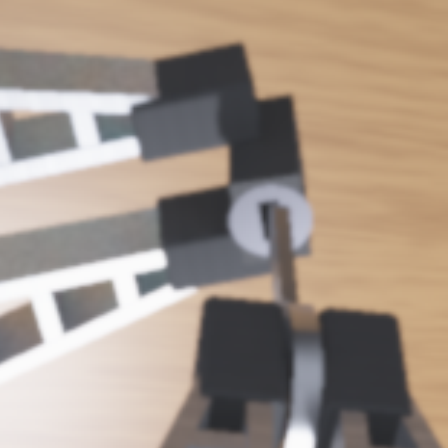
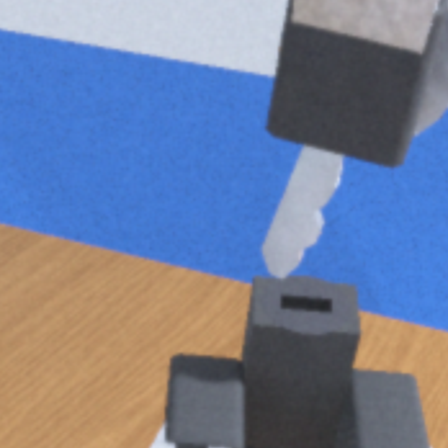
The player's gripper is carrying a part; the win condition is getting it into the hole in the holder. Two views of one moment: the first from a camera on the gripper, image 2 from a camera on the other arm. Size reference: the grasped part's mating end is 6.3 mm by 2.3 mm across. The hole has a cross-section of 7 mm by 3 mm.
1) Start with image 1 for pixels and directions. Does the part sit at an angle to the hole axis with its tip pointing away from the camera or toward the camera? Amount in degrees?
11° toward

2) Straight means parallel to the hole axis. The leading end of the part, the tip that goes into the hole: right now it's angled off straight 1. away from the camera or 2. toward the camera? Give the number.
2

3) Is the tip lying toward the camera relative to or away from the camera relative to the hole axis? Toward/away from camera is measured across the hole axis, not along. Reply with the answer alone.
toward

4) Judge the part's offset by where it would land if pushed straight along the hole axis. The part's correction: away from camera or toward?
Away from the camera.

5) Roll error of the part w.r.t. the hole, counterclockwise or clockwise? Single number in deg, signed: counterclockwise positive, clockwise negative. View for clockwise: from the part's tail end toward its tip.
-16

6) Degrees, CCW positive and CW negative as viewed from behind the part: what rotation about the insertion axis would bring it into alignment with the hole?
16°

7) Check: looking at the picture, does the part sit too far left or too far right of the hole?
Too far right

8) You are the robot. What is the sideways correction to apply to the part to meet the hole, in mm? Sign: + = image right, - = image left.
-1 mm

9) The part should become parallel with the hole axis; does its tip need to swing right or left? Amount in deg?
2° right

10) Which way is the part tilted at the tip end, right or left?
Left
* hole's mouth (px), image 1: [271, 221]
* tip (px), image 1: [277, 209]
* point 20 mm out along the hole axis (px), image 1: [274, 300]
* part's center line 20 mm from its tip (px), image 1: [286, 311]
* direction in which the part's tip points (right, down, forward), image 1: [0.00, -0.73, 0.68]
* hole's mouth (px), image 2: [306, 304]
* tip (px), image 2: [278, 271]
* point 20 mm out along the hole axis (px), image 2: [330, 179]
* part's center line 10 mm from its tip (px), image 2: [303, 212]
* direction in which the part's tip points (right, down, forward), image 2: [-0.25, 0.70, 0.67]
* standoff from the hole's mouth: 4 mm
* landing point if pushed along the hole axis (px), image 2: [274, 294]
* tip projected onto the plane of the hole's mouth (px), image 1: [276, 194]
